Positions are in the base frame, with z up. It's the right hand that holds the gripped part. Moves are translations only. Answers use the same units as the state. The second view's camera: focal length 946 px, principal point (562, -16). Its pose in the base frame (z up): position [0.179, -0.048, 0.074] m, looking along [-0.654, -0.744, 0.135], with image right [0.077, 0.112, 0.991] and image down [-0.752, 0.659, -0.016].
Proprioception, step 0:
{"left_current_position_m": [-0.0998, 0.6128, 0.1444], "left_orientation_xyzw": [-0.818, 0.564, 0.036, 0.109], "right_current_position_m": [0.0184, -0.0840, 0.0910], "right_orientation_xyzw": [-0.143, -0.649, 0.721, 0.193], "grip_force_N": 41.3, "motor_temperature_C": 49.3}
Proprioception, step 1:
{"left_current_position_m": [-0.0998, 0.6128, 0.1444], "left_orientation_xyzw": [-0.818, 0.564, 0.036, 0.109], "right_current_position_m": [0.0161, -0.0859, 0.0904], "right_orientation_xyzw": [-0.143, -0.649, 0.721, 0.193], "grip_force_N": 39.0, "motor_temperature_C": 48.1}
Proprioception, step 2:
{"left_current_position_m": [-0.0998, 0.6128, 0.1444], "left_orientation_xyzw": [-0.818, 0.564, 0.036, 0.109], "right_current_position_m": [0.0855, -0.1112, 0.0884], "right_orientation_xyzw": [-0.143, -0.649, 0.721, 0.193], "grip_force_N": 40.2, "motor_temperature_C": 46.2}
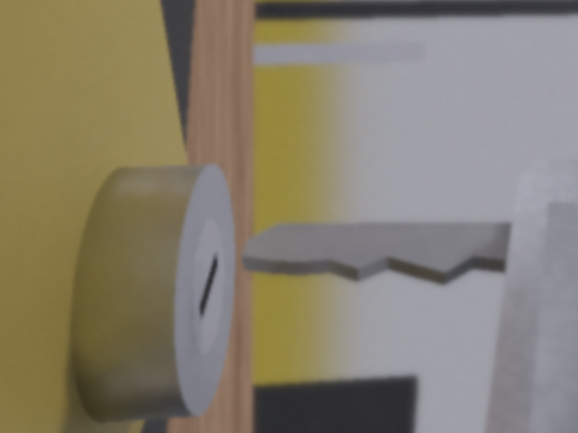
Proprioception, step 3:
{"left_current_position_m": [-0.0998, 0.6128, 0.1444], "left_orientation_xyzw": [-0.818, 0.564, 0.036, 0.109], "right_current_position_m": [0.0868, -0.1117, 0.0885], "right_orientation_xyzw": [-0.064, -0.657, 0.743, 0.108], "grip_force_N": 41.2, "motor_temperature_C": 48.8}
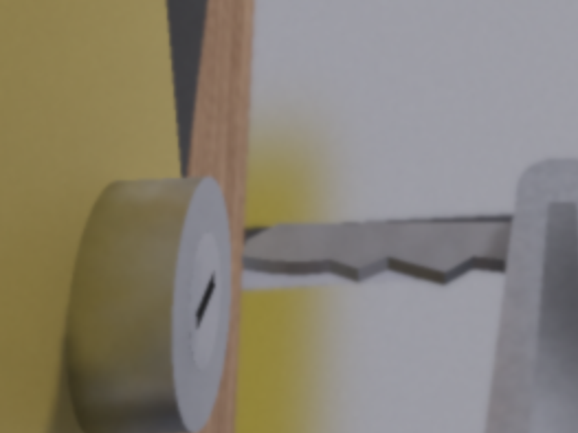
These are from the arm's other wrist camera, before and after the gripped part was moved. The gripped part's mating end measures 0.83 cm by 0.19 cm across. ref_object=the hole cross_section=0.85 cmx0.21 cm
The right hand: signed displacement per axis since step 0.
[0.0684, -0.0277, -0.0025]
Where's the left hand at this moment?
[-0.0998, 0.6128, 0.1444]
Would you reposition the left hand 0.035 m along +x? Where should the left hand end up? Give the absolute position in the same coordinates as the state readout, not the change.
[-0.0648, 0.6128, 0.1444]
